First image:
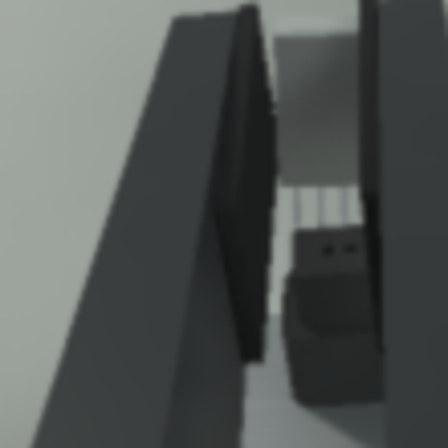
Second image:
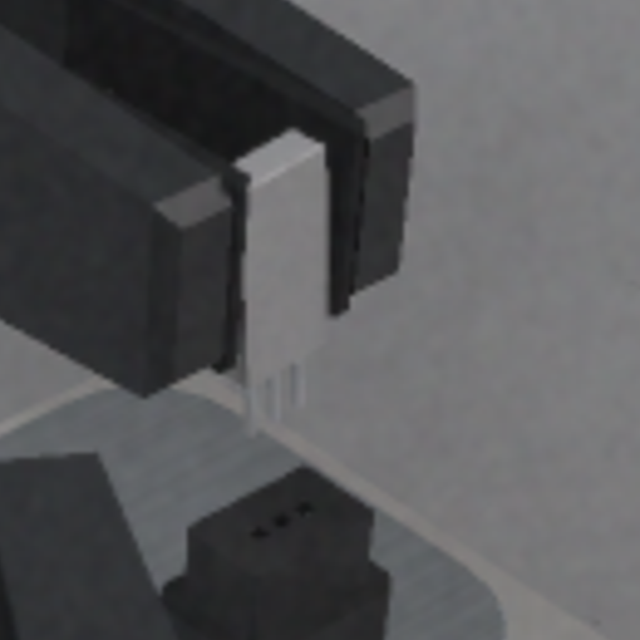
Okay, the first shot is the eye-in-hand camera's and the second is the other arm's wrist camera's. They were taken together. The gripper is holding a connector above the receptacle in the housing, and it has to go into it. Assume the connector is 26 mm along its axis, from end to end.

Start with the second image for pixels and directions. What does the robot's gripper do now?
Swing the connector's rear end 5° right and 3° farther from the camera, pivoting on its lower end. Shift the connector 1.2 mm right and 4.5 mm closer to the camera. Then slide it straight in.
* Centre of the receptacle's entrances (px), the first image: x=350, y=247
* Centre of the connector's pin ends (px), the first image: x=321, y=224
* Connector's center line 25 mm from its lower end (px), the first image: x=317, y=28
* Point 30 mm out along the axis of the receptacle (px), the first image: x=320, y=19
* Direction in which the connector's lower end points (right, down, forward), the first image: [0.00, 0.85, 0.52]
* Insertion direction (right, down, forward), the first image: [0.10, 0.86, 0.50]
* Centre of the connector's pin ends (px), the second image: x=274, y=419
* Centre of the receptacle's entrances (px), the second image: x=281, y=520
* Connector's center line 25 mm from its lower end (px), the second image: x=267, y=166
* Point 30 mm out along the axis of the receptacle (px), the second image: x=308, y=210
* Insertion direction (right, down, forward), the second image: [0.07, 0.78, 0.62]
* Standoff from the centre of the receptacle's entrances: 6.8 mm
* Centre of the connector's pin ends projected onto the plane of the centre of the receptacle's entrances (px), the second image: x=269, y=484
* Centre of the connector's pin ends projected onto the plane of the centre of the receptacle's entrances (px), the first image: x=328, y=273
